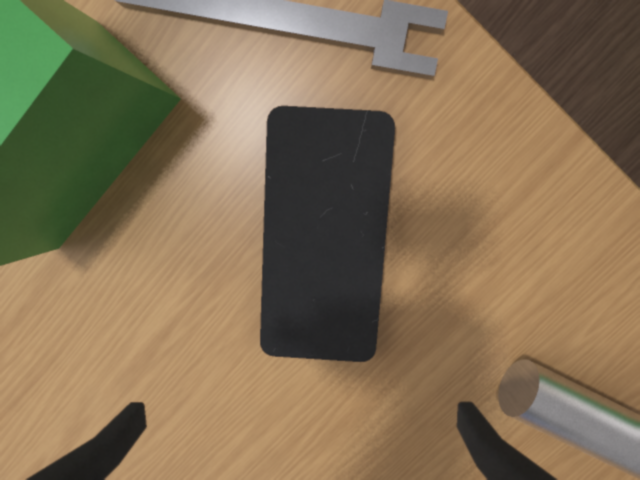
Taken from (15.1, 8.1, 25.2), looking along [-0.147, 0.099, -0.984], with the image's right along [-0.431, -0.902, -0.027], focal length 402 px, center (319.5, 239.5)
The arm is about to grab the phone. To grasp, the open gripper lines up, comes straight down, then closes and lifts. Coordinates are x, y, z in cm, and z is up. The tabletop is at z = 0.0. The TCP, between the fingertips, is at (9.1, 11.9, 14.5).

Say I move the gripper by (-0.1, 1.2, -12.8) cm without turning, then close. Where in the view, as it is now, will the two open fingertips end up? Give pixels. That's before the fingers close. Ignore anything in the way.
(224, 298) and (373, 297)

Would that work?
No

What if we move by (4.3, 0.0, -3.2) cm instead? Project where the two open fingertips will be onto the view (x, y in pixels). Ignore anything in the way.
(127, 261) and (382, 259)
